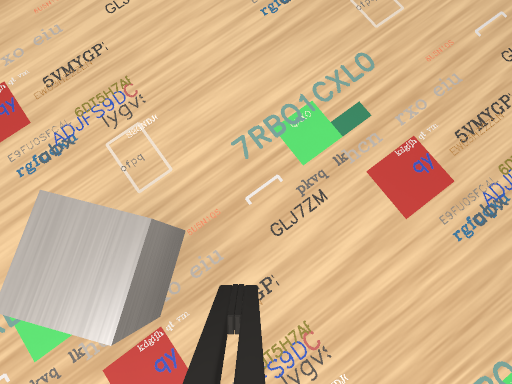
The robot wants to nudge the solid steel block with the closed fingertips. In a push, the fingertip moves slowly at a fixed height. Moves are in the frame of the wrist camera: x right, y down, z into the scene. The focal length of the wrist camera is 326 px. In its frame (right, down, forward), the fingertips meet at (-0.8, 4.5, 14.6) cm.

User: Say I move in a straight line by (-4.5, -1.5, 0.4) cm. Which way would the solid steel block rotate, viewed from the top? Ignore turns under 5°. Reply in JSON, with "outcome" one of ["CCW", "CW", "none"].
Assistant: {"outcome": "CCW"}

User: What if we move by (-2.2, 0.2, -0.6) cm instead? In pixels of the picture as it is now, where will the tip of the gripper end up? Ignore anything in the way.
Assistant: (187, 301)

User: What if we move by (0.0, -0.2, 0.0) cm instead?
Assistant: (238, 287)

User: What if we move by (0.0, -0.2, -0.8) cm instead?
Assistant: (237, 292)
